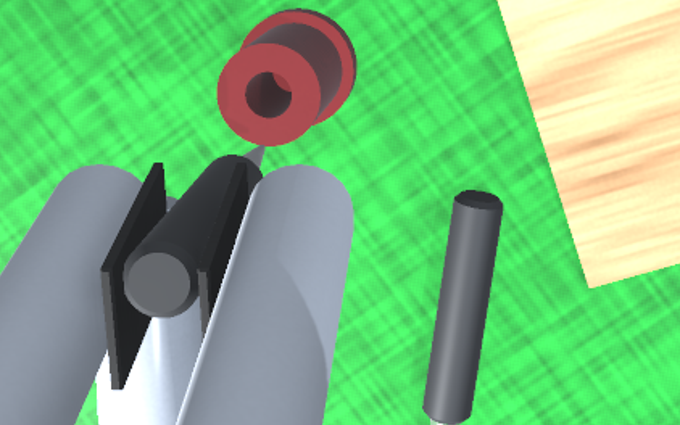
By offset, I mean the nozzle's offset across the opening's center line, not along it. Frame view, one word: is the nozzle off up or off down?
down
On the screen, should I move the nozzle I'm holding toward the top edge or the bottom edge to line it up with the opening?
top
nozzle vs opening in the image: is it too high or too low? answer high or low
low
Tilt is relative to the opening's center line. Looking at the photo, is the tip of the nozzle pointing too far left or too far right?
It's pointing too far left.
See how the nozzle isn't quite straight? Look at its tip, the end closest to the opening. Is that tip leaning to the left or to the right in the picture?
Left
